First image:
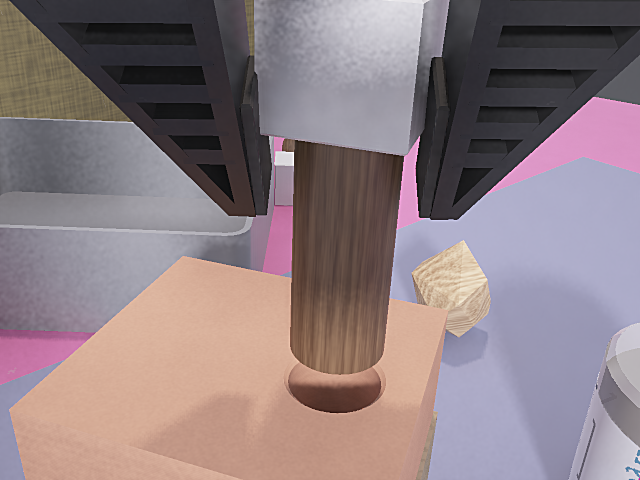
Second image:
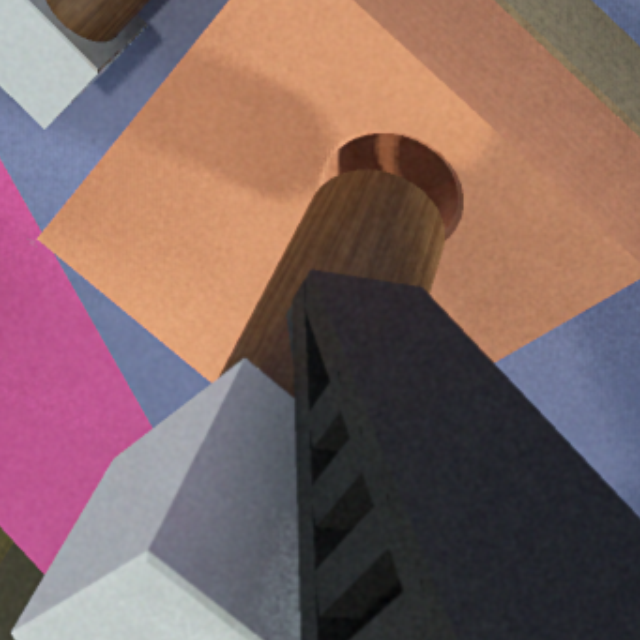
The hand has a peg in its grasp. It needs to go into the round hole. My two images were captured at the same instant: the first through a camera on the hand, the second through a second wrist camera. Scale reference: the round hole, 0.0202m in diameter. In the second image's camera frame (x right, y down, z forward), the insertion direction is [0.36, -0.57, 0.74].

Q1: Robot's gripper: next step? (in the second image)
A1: It's lined up and straight, so guide it straight in.
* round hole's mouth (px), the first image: (334, 377)
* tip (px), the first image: (336, 344)
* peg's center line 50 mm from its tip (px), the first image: (351, 110)
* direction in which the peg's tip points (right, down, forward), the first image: [-0.04, 0.89, 0.46]
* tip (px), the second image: (374, 229)
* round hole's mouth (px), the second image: (387, 196)
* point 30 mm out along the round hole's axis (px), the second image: (333, 323)
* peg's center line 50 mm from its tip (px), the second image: (261, 503)
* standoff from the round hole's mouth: 9 mm
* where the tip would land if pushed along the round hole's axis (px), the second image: (388, 196)
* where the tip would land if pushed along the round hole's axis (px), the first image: (335, 378)
